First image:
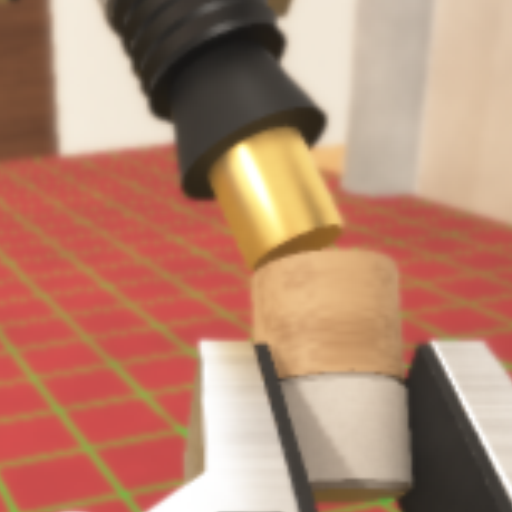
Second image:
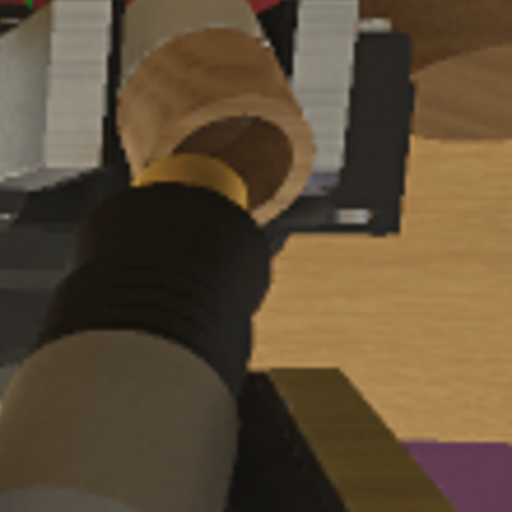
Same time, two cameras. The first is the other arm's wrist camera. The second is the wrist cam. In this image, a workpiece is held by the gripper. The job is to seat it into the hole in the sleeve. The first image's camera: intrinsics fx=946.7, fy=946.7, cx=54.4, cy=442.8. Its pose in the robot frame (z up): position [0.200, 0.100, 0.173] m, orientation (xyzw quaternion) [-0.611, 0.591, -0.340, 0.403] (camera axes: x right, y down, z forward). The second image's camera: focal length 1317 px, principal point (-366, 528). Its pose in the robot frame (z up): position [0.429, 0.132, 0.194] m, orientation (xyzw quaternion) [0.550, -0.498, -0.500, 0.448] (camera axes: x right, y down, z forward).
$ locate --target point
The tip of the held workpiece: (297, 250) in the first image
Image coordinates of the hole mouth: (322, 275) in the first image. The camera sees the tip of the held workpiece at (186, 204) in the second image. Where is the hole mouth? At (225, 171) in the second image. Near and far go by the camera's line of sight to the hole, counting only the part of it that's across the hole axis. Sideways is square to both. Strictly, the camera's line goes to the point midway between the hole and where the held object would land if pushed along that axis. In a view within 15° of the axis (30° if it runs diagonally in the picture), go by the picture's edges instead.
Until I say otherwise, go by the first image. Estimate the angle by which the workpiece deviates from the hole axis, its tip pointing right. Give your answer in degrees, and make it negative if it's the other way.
20.1
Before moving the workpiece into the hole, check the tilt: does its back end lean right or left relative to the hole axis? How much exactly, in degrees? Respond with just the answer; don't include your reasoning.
left, 20.1°
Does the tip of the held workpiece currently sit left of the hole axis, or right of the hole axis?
left
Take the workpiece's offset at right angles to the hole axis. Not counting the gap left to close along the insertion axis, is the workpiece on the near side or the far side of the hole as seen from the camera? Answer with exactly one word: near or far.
near
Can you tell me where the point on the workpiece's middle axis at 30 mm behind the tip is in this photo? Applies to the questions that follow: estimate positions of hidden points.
(193, 26)
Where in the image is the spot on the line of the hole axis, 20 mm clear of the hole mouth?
(313, 112)
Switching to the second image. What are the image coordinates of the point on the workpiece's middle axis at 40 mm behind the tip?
(106, 458)
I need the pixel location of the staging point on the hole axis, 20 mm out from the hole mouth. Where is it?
(277, 298)
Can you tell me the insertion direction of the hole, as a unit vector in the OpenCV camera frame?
[0.08, -0.73, 0.67]
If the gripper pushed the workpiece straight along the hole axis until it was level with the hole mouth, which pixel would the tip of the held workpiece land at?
(182, 192)
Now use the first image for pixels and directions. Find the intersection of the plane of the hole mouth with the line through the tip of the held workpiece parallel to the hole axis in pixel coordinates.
(297, 267)
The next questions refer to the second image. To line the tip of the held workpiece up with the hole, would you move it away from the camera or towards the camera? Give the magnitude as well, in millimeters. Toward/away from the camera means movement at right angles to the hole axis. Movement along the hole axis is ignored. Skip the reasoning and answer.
towards, 0.3 mm
